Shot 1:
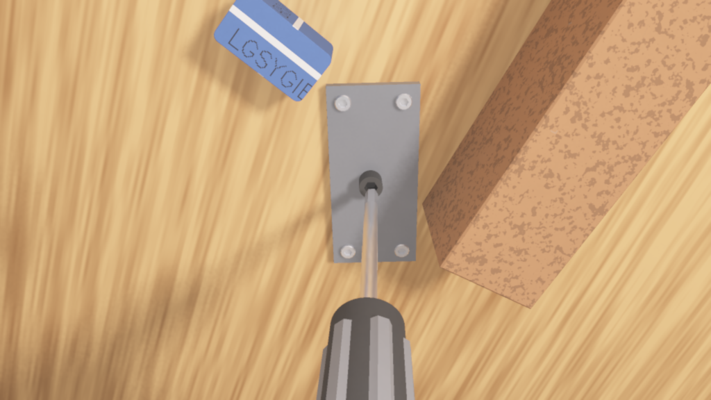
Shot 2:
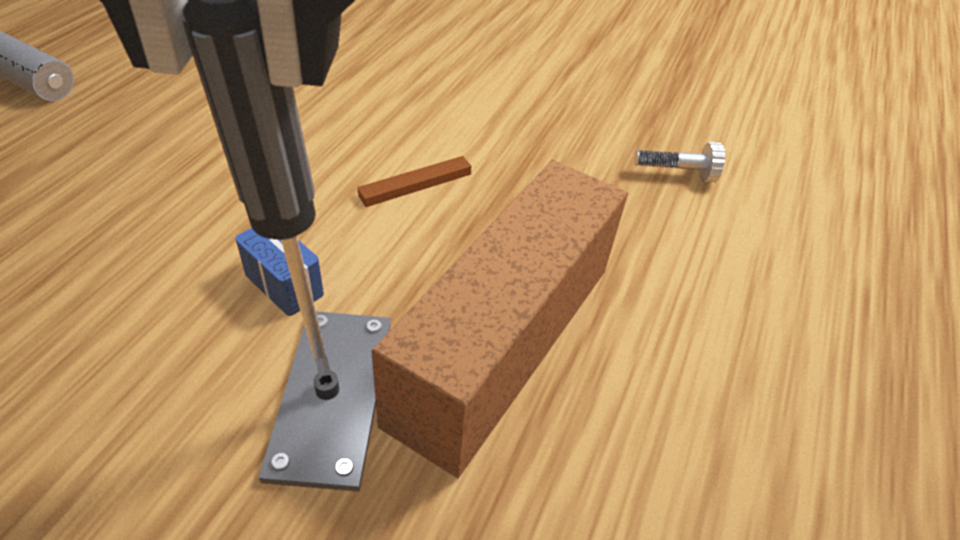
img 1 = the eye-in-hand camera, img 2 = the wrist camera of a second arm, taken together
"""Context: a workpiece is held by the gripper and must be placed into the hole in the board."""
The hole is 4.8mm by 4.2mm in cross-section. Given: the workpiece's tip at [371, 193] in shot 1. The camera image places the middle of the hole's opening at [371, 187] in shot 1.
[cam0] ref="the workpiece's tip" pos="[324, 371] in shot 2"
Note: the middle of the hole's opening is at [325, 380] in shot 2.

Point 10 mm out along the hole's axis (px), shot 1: [372, 200]
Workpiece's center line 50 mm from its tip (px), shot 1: [369, 277]
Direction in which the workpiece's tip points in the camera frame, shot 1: [0.04, -0.43, 0.90]
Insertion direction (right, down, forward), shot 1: [-0.01, -0.42, 0.91]
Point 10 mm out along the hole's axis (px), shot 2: [322, 362]
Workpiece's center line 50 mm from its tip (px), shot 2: [297, 269]
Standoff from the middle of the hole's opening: 5.1 mm
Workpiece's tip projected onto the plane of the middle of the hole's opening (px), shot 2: [325, 379]
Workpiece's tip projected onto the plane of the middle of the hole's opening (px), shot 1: [371, 187]
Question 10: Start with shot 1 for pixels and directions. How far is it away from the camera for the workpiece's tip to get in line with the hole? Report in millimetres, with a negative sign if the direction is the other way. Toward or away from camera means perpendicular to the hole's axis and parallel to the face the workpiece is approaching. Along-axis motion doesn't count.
0.1
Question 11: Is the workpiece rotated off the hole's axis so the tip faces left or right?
Right
